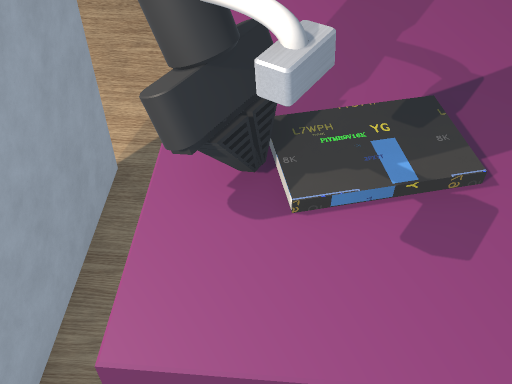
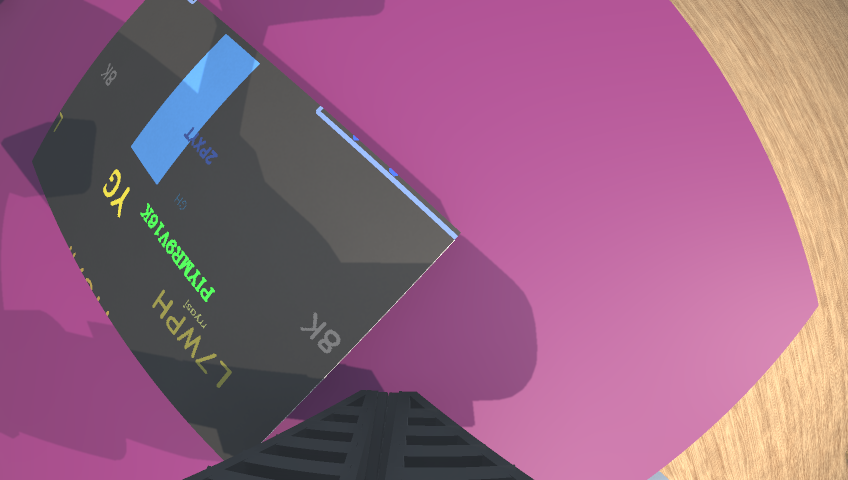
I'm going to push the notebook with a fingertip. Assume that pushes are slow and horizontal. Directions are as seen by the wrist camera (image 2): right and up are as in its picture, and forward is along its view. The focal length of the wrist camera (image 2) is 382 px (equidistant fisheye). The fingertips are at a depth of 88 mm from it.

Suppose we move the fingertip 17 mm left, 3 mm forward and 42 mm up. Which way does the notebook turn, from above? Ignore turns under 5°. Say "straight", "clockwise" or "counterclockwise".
counterclockwise
